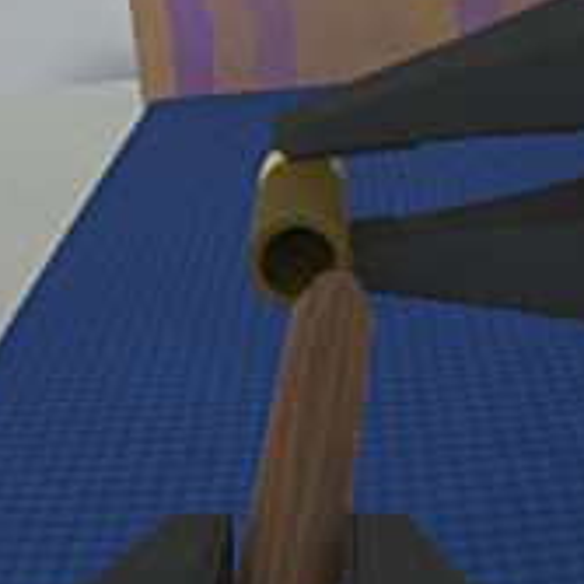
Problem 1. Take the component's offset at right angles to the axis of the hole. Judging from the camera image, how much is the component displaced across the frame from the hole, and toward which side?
6.1 mm toward the right

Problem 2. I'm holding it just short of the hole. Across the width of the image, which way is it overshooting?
To the right.

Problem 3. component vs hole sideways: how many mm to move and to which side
6.1 mm, left

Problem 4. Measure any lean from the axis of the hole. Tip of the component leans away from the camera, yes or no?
No

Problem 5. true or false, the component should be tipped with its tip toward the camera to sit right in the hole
false

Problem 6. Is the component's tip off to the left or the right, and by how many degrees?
The right, 6°

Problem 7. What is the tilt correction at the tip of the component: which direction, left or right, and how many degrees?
Left, 6°

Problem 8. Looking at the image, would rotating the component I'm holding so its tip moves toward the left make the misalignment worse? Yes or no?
No
